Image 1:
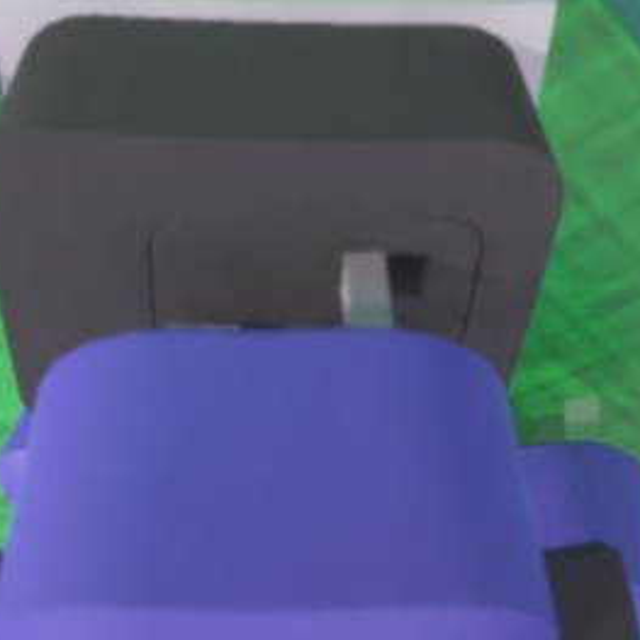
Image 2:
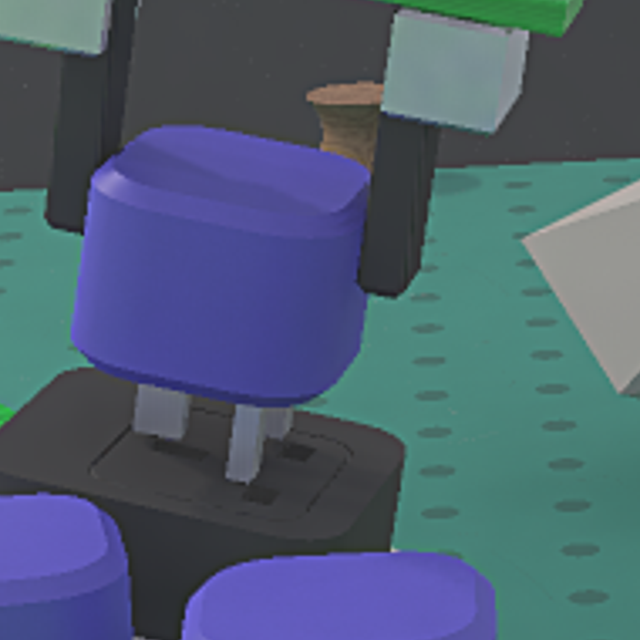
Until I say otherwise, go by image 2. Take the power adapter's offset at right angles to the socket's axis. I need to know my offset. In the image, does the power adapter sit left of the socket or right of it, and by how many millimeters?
Left of it, 4 mm
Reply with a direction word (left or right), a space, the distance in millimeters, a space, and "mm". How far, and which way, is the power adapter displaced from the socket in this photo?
left 4 mm
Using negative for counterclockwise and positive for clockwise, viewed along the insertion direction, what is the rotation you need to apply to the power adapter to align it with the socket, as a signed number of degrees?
+2°
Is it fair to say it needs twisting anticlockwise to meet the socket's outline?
No
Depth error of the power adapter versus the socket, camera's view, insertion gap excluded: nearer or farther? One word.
farther
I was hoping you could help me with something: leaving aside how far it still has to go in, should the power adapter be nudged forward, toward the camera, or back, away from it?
forward
